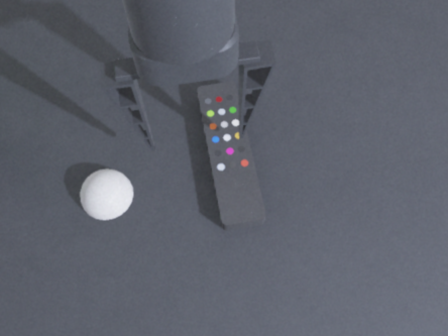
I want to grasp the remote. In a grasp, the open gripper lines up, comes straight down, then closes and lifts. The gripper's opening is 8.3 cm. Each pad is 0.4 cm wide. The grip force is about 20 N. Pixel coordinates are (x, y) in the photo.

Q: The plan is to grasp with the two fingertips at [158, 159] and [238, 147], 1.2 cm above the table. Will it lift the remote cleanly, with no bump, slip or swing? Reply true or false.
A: false
